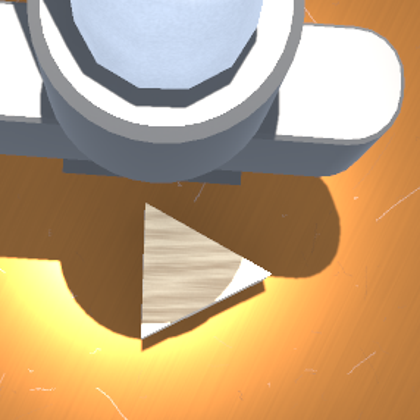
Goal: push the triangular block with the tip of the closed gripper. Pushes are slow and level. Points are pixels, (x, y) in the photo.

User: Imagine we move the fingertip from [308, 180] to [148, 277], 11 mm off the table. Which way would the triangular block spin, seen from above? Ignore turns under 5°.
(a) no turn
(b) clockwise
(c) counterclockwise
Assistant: c

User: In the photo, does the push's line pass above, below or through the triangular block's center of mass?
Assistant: Above it

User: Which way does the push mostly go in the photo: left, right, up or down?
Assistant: left
